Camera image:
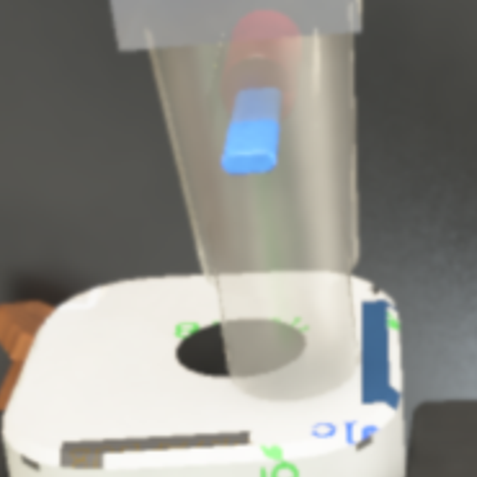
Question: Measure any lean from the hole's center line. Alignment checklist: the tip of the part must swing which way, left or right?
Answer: left
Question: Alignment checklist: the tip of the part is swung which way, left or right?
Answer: right
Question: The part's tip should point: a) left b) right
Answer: a
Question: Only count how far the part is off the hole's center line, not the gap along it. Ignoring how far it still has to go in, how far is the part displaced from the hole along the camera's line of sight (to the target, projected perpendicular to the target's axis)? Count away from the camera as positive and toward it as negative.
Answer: -4.6 mm
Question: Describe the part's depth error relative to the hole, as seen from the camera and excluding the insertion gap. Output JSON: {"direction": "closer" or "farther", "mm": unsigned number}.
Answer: {"direction": "closer", "mm": 4.6}
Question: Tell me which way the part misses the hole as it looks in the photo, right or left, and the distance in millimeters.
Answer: Right, 3.4 millimeters
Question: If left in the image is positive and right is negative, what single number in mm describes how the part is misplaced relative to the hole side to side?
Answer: -3.4 mm
